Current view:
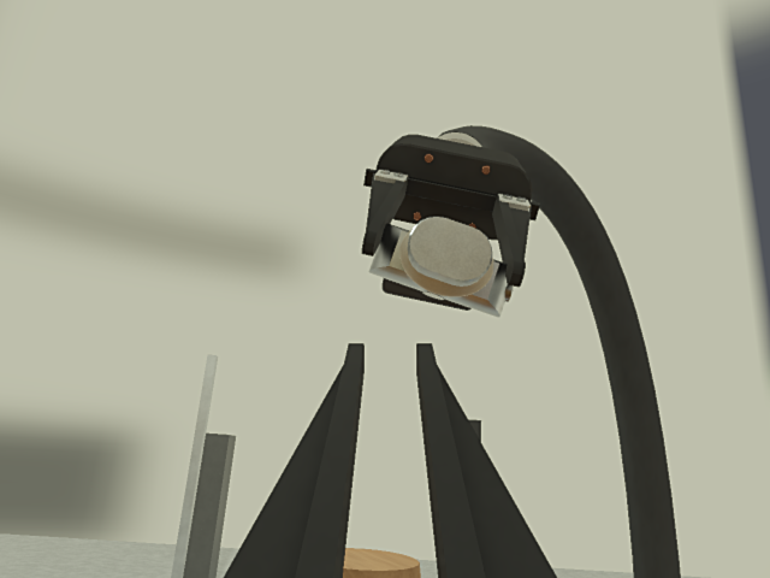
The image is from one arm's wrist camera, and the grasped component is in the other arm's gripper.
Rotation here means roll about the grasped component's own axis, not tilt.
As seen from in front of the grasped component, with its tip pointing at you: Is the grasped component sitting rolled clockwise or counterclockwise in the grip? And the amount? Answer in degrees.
clockwise, 7°

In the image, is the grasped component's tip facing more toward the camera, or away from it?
toward
